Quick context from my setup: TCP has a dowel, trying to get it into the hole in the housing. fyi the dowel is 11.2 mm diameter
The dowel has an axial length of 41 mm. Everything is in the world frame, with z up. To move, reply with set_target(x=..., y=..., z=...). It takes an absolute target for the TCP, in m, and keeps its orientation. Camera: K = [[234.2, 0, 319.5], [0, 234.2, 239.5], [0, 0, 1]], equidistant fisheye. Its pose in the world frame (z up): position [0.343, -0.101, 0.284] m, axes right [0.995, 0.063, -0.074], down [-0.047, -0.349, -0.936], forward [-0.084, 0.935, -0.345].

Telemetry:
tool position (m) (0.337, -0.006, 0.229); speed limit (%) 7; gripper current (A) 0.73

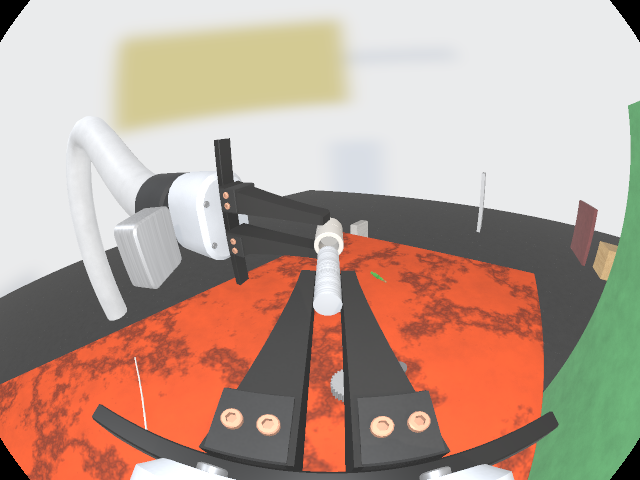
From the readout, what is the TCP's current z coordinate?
0.229 m
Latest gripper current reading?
0.73 A
